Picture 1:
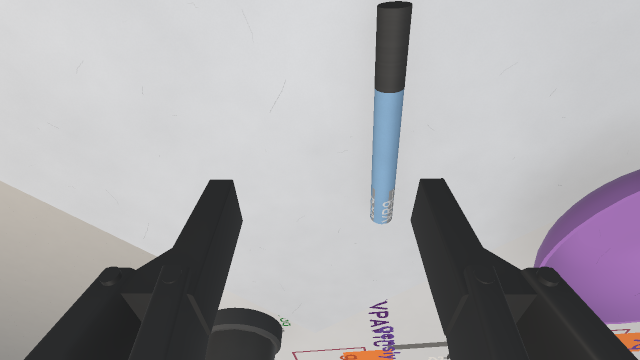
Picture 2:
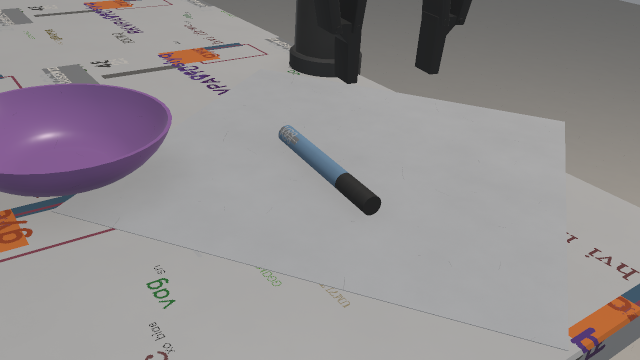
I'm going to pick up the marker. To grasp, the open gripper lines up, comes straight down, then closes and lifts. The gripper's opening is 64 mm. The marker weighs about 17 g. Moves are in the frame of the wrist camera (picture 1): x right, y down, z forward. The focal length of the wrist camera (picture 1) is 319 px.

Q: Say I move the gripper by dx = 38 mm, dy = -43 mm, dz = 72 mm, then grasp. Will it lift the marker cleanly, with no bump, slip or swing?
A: Yes

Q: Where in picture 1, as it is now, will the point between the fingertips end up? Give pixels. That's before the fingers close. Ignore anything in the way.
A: (388, 119)

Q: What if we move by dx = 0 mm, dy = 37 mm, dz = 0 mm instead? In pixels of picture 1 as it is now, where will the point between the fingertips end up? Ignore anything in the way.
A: (326, 304)

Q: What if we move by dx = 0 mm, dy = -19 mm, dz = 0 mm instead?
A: (326, 147)

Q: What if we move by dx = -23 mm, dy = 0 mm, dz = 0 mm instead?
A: (262, 201)

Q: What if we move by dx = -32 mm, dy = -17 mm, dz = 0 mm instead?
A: (237, 154)

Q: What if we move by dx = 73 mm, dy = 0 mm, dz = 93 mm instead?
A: (434, 191)

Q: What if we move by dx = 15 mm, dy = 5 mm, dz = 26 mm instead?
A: (359, 208)

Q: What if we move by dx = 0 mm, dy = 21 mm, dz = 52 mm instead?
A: (324, 233)

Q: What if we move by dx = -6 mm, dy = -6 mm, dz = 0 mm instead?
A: (308, 185)
